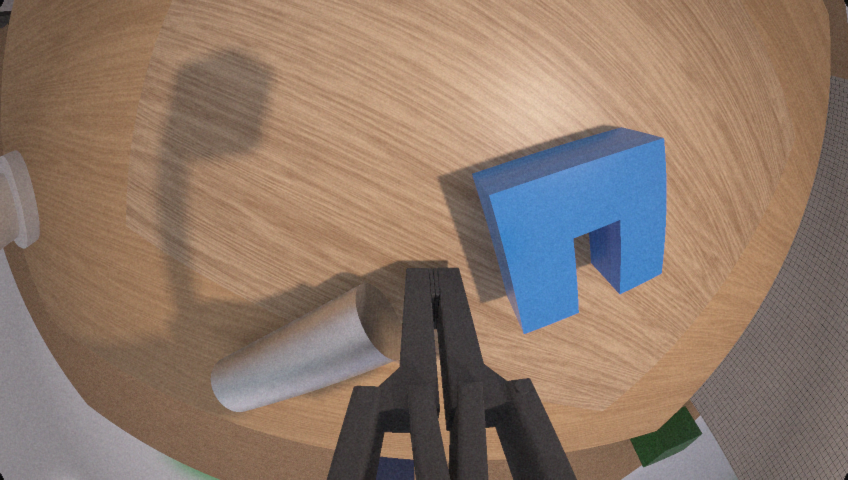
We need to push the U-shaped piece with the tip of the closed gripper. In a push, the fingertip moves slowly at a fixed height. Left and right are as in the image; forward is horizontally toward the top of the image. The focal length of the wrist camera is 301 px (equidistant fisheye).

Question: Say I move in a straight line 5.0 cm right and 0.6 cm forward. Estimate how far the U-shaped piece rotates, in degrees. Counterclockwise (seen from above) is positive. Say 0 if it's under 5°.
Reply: 26

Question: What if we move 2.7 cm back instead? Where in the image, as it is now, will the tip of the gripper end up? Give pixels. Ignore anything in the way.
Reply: [431, 332]
